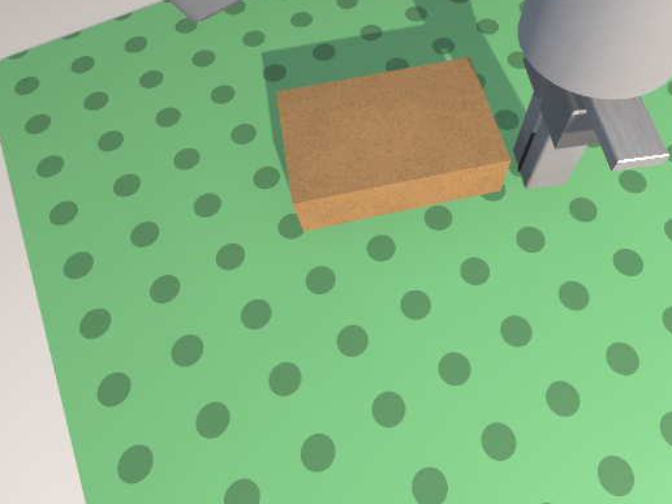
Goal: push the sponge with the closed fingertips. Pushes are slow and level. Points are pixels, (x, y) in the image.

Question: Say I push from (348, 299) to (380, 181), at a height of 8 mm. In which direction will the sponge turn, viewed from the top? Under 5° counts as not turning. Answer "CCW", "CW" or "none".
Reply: none
